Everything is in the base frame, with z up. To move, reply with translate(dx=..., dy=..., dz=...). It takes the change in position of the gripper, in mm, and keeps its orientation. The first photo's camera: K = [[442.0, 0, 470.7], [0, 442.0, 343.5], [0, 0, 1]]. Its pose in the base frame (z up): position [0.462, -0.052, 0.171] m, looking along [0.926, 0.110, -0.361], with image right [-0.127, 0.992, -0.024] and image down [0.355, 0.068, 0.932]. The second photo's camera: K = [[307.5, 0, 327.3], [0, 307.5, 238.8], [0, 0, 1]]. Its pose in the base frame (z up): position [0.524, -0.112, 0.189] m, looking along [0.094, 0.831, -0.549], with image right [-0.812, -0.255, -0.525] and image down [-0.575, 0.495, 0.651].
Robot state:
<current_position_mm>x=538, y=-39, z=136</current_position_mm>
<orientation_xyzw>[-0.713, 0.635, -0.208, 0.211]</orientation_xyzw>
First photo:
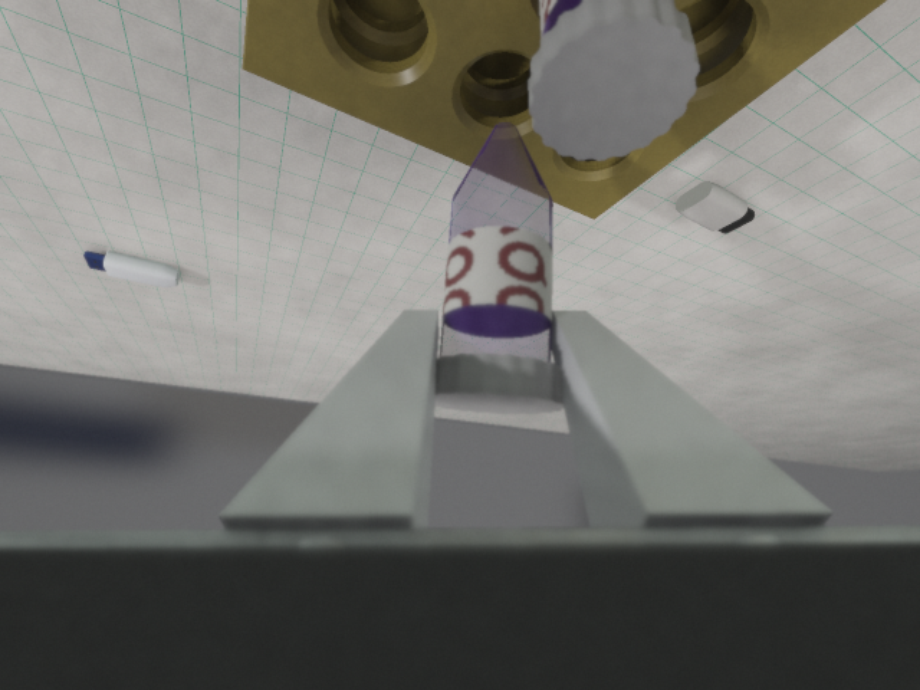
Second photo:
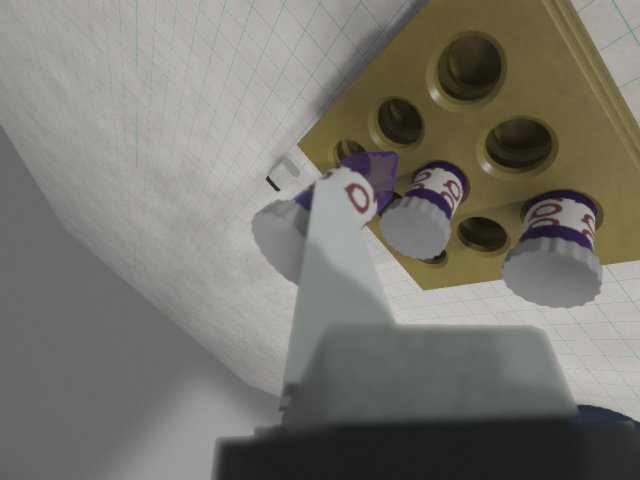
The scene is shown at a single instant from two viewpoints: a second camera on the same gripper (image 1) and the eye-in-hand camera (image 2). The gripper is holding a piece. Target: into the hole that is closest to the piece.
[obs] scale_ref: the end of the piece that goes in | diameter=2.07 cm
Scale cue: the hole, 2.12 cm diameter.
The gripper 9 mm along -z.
translate(dx=0, dy=0, dz=-9)
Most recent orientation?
[-0.713, 0.635, -0.208, 0.211]
